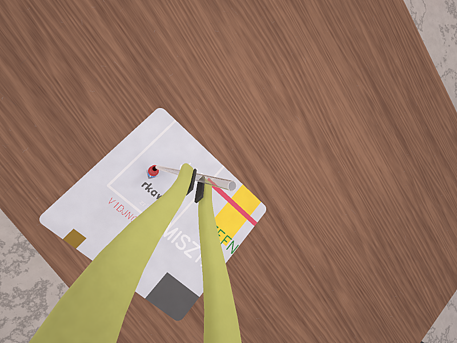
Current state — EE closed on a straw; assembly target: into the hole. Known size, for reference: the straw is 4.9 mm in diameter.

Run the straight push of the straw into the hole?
No. Swing the straw's tail end 10° to the left and 8° toward the top of the picture, pivoting on its tip. Shift the straw 2.6 mm to the left and 0.9 mm toward the bottom of the picture. Then push it straight in.
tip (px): (157, 167)
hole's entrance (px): (154, 168)
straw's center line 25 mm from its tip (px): (163, 168)
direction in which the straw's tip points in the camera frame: [-0.53, -0.07, 0.84]
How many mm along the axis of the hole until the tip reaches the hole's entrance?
Can't tell exactly when looking along the axis: about 7 to 31 mm. A side view would settle it.
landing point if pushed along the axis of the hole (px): (157, 168)
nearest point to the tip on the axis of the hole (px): (155, 167)
